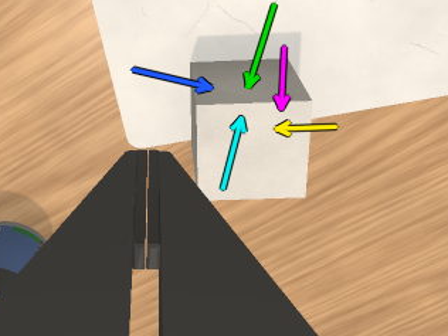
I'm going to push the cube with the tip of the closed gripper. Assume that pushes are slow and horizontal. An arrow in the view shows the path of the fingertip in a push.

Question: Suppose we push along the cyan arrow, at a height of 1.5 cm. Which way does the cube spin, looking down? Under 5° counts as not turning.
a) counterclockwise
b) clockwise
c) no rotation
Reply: c
